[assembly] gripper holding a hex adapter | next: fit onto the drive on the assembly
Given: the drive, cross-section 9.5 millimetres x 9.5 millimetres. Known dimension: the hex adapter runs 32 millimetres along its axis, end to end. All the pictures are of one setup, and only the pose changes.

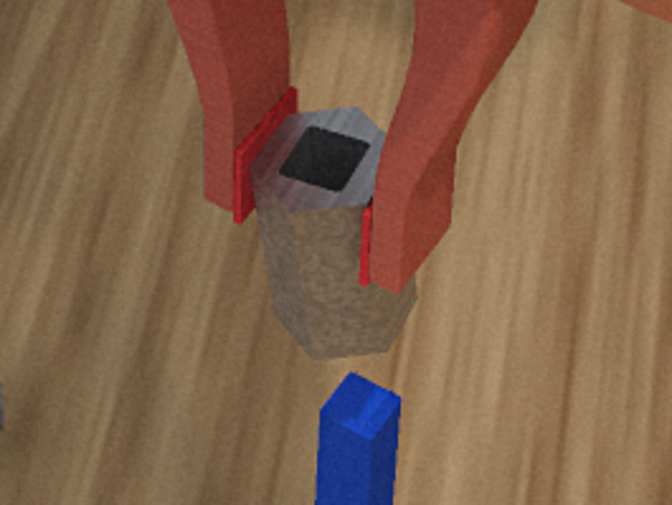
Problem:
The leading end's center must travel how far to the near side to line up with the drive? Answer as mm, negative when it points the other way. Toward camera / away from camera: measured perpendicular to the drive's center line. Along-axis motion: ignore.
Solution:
-3.1
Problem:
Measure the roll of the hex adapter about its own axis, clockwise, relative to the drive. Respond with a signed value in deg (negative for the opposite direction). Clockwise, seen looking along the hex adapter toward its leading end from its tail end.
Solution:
-5
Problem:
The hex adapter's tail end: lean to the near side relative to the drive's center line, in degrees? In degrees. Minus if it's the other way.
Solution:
1
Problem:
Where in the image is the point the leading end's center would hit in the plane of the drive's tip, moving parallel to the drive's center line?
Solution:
(340, 413)

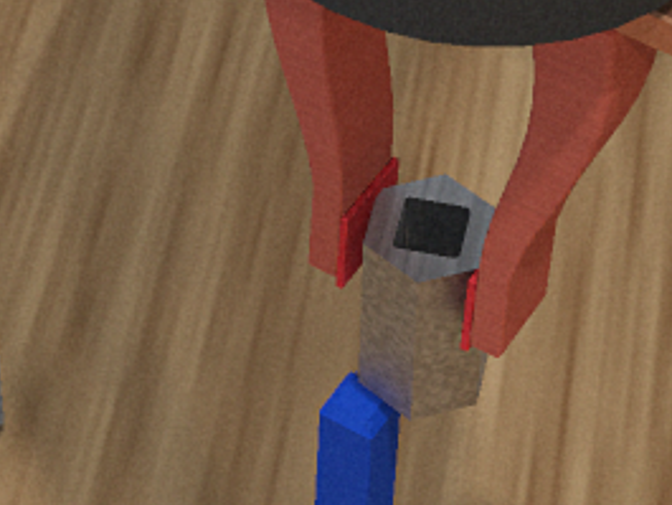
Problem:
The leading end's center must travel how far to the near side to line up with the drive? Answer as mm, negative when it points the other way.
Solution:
4.6
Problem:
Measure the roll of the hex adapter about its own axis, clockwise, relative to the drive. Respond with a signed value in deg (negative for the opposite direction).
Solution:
-19
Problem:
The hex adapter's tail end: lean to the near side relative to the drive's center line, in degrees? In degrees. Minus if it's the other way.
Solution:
1
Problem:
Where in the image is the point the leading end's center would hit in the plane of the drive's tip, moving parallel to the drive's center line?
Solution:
(423, 379)

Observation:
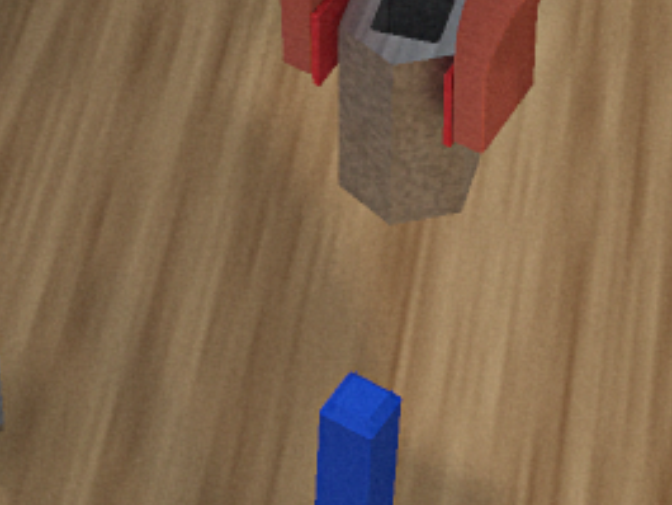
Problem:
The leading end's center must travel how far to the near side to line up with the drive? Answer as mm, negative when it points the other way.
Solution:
8.2
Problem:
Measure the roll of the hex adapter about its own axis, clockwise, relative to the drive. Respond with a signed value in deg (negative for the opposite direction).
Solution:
-15
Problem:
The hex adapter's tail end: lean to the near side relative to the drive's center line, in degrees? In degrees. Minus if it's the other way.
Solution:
0
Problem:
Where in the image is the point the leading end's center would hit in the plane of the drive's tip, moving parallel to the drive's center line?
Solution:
(395, 357)

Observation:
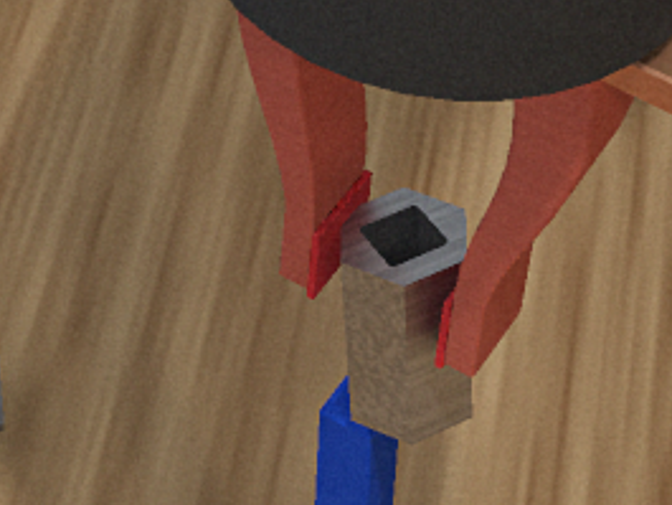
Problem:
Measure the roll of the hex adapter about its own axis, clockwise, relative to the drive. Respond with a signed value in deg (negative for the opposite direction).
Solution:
30
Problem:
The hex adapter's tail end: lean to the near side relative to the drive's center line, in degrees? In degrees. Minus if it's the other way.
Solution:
-6
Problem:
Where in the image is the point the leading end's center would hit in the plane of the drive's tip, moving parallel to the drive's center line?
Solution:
(411, 400)

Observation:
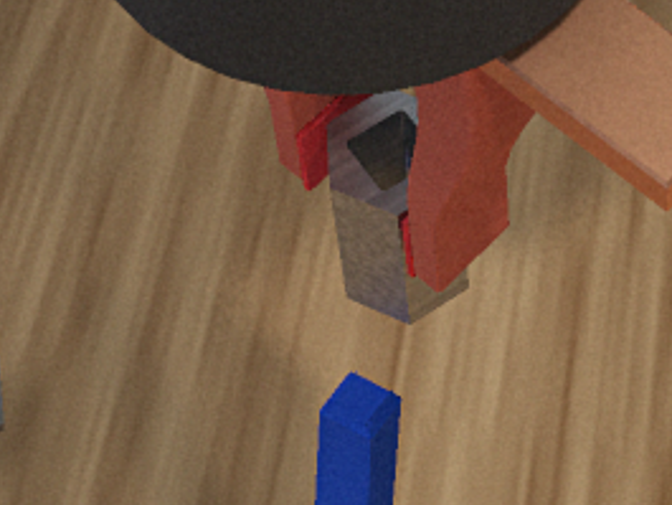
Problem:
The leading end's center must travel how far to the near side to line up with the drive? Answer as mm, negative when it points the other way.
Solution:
8.4
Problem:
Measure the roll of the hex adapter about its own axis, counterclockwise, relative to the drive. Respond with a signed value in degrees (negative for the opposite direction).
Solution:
-26
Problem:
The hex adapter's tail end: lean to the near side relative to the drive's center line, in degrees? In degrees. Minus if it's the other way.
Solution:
12
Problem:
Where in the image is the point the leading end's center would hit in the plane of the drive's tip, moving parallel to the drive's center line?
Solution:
(398, 356)

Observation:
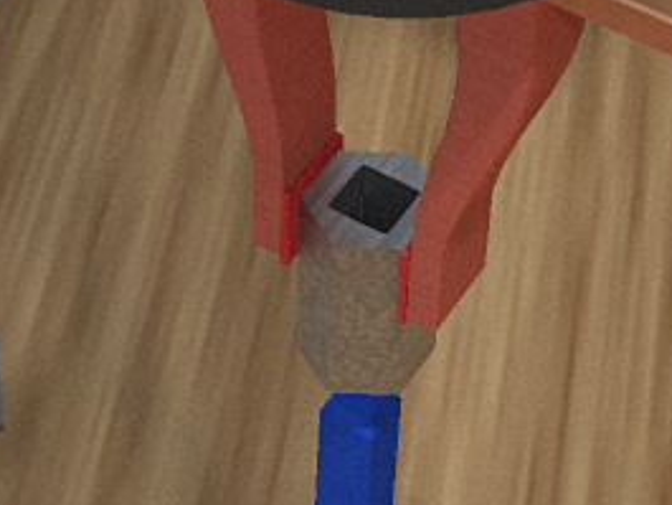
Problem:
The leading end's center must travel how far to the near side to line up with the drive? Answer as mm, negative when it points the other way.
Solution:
0.0
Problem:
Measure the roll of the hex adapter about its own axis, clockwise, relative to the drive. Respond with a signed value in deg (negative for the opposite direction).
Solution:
0
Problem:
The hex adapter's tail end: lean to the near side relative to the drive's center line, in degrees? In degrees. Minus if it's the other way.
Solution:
0
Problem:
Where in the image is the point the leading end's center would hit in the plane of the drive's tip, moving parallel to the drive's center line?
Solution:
(361, 398)

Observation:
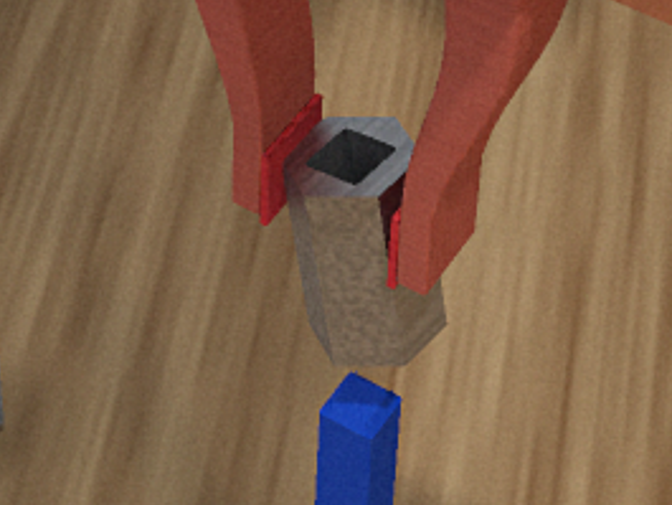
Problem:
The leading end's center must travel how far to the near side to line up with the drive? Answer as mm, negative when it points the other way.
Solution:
3.2
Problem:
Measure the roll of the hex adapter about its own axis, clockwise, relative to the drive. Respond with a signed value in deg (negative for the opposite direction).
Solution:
7
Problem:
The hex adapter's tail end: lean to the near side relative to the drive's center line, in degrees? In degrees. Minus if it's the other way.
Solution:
-8
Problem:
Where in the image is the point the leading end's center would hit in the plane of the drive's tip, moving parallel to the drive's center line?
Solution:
(374, 382)

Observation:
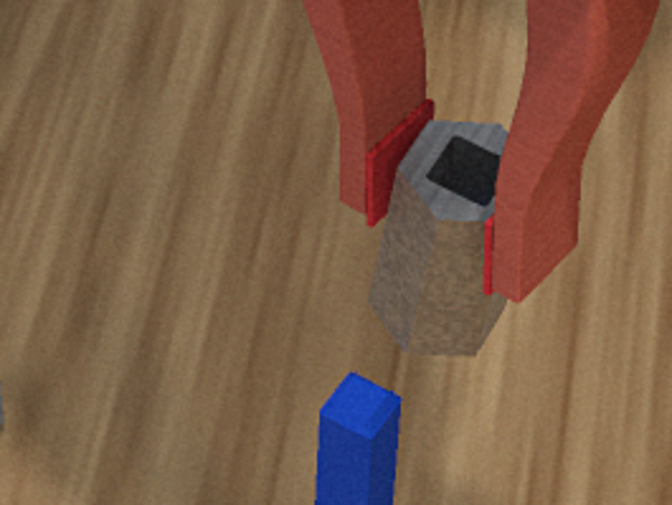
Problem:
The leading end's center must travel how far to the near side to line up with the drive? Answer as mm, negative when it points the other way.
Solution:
8.4
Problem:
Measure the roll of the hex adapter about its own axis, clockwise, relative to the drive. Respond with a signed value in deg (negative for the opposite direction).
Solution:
-4
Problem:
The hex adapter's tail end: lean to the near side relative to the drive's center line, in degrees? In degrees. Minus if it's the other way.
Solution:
3
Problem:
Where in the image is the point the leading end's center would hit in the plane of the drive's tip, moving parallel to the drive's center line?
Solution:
(431, 359)
